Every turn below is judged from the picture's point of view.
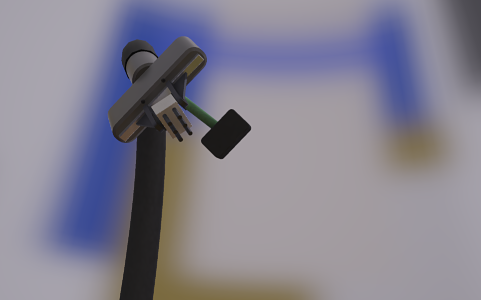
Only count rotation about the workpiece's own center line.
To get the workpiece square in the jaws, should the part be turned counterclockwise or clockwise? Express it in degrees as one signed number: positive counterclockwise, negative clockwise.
+14.8
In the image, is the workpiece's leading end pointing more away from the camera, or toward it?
Toward
